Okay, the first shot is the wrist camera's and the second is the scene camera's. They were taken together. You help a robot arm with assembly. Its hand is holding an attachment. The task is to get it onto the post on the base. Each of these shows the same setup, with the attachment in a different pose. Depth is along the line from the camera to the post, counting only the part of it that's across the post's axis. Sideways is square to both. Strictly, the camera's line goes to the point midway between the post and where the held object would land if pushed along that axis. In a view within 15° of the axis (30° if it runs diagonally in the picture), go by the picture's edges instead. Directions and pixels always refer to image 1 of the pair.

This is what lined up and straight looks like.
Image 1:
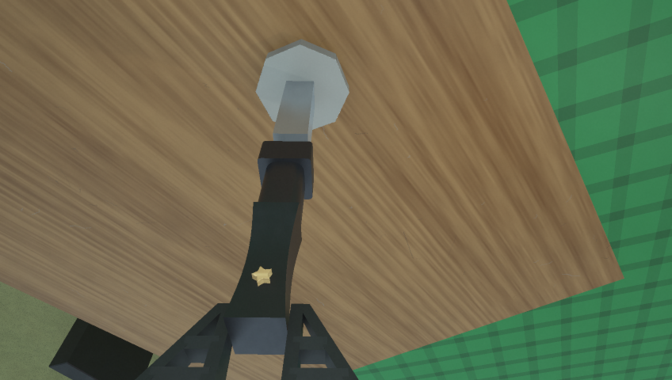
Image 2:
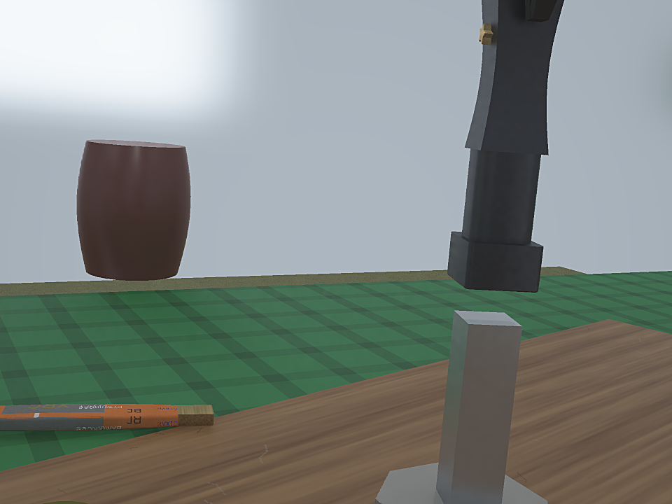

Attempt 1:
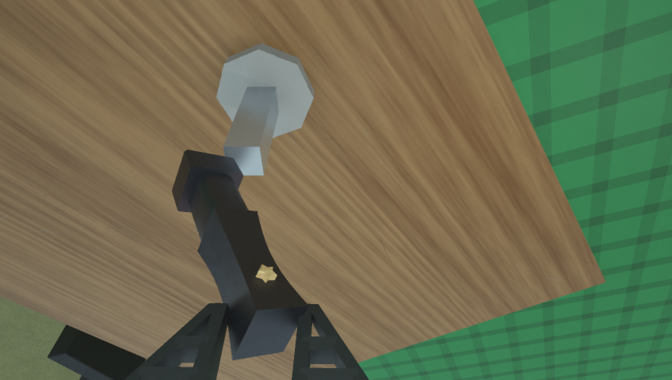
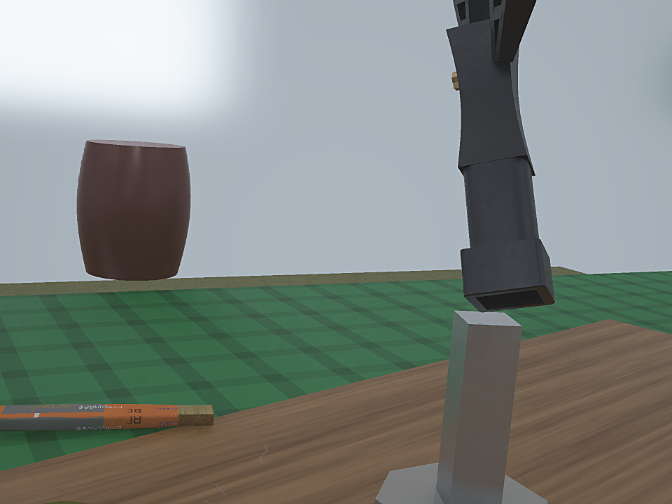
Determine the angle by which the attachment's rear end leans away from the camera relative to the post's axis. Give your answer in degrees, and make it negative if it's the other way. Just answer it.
-15
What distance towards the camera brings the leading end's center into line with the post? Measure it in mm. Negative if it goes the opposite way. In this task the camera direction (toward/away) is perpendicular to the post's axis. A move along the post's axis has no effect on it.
7
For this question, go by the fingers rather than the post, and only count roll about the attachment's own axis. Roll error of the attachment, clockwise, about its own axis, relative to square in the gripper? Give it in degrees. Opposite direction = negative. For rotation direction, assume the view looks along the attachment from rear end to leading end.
28
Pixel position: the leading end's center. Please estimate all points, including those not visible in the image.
(203, 175)
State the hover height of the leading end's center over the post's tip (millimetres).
8

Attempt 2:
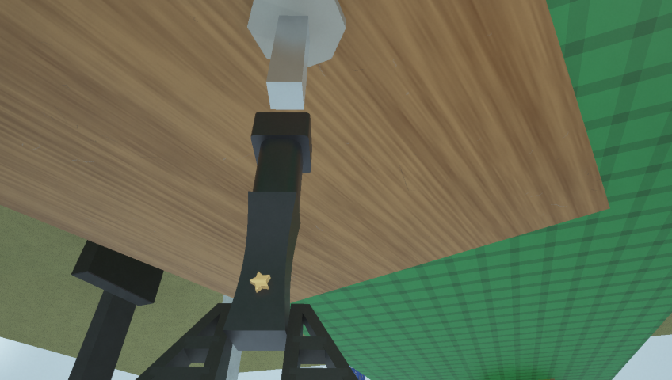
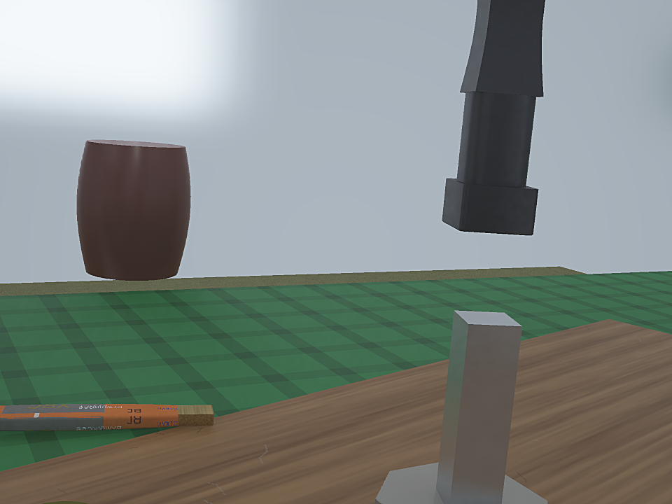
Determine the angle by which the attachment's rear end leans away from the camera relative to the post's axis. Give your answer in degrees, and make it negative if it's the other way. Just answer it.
0
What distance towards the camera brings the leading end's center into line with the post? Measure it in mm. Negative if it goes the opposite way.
-3
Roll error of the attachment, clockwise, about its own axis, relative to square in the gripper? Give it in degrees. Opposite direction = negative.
0
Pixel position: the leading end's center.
(285, 131)
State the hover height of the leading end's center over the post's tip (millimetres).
24

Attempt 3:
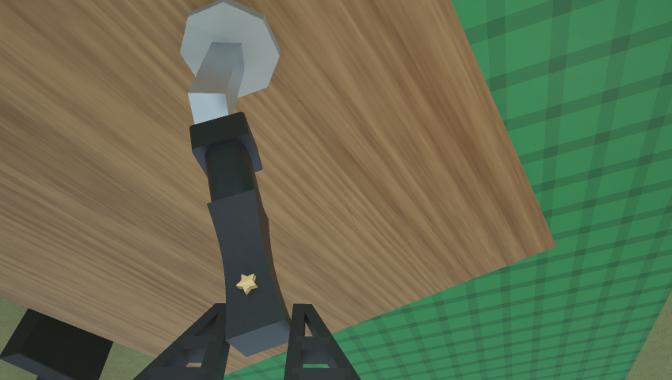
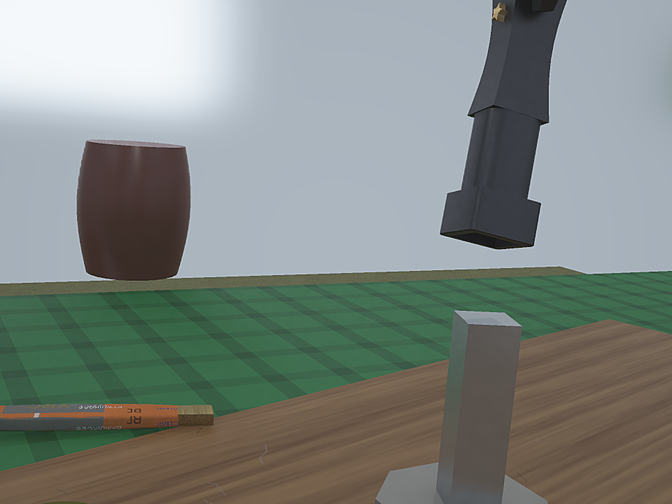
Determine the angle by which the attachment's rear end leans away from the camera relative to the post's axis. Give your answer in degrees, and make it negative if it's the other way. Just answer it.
3
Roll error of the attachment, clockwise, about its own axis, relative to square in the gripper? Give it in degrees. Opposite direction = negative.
-6
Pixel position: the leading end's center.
(224, 137)
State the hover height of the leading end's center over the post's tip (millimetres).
20

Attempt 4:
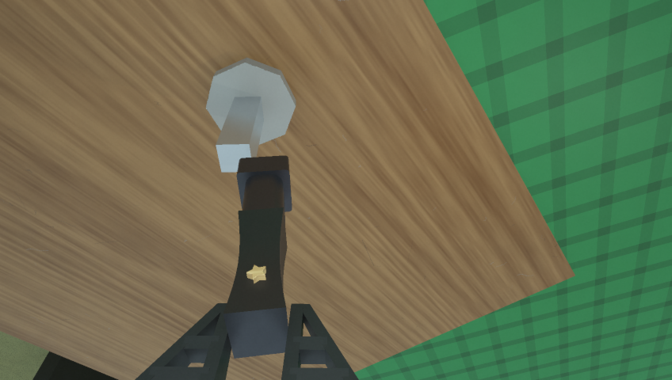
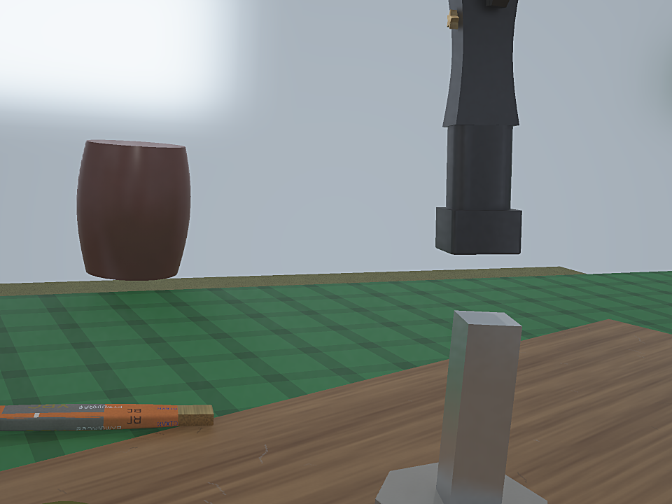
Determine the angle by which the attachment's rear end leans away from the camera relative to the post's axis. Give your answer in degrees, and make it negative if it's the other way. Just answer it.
-4
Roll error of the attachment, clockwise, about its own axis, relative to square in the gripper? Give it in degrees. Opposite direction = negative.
0
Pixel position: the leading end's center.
(266, 177)
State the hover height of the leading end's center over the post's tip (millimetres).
16

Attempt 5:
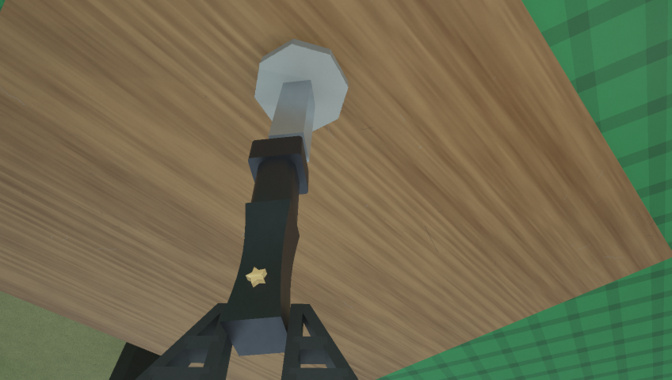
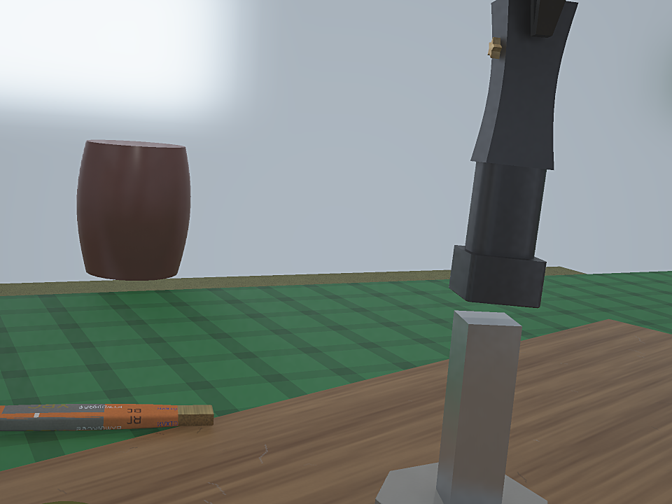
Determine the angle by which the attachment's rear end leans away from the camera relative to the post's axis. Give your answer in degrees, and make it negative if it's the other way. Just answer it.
2
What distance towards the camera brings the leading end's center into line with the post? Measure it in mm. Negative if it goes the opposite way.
1
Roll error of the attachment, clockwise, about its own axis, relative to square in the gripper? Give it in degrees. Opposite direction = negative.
-6
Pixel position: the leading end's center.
(281, 158)
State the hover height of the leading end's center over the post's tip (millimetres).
6
